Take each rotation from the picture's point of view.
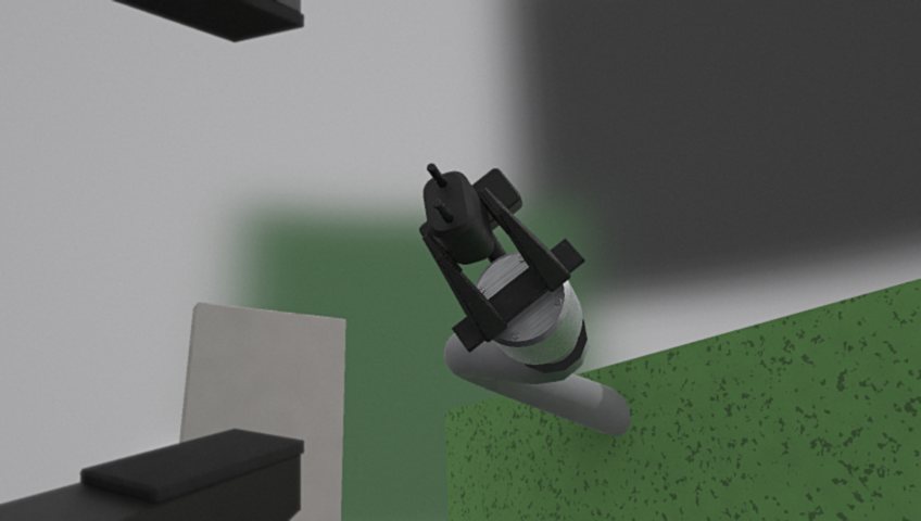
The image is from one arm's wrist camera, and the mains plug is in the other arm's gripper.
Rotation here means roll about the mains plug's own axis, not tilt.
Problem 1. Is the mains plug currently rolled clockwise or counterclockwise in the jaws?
clockwise

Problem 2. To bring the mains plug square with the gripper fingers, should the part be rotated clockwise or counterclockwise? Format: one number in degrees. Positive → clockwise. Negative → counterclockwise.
-25
